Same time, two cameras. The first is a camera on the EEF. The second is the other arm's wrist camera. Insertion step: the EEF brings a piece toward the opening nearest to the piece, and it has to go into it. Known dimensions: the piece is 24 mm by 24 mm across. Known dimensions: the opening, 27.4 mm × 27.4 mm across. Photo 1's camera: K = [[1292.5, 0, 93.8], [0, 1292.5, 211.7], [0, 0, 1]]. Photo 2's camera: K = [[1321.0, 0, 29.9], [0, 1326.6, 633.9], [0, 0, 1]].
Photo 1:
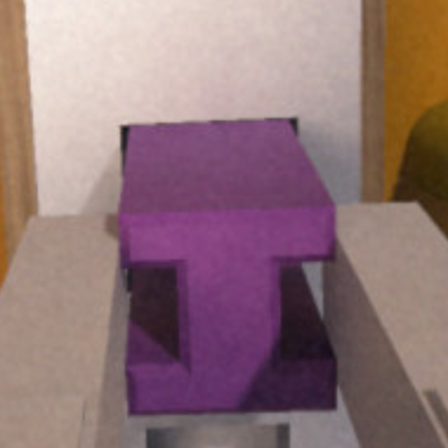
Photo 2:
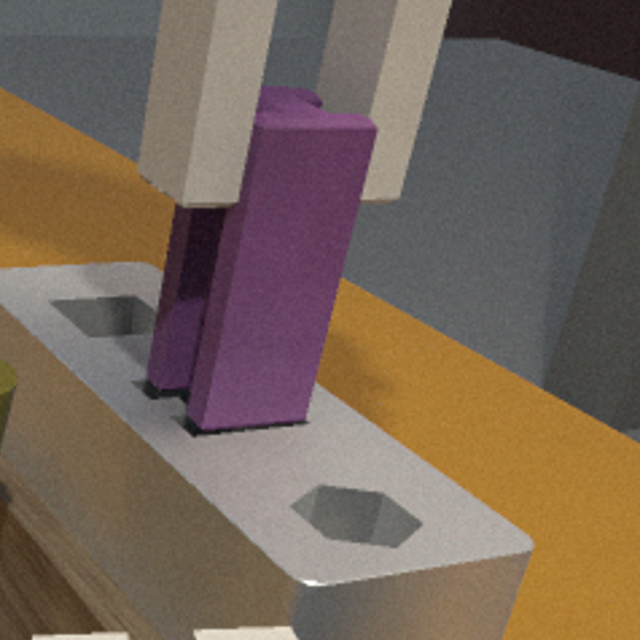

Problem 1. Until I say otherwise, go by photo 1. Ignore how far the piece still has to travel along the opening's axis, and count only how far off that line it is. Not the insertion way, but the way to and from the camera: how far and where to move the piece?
1.7 mm farther from the camera
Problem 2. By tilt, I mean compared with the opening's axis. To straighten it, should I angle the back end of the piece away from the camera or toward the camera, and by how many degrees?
Away from the camera, 2 degrees
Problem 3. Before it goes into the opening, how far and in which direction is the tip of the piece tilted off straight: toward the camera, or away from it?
2° away from the camera
